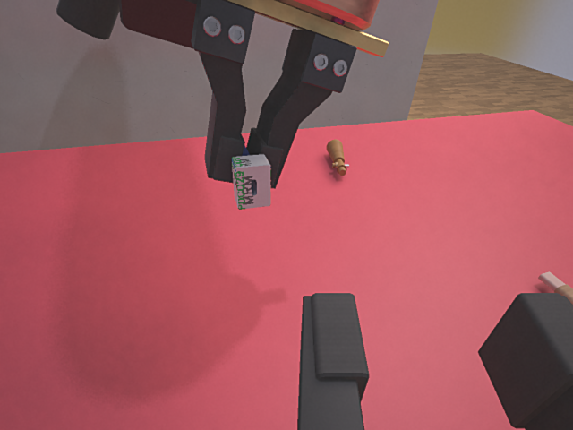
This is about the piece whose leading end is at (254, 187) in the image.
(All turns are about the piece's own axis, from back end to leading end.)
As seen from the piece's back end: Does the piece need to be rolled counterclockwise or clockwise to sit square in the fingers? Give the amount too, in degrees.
Counterclockwise, 16.2 deg

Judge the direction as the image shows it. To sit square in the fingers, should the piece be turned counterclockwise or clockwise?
Clockwise
